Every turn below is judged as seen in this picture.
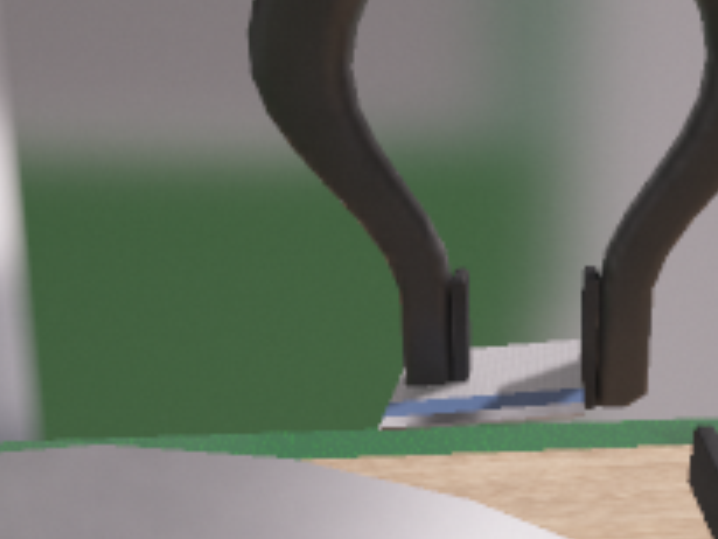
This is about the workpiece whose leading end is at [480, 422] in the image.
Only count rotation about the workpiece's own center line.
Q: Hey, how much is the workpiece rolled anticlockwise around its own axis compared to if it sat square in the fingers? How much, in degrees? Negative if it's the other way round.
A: 5

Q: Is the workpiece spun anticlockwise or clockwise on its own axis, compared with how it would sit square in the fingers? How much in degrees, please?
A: Anticlockwise, 5°

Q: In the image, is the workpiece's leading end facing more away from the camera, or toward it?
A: Toward
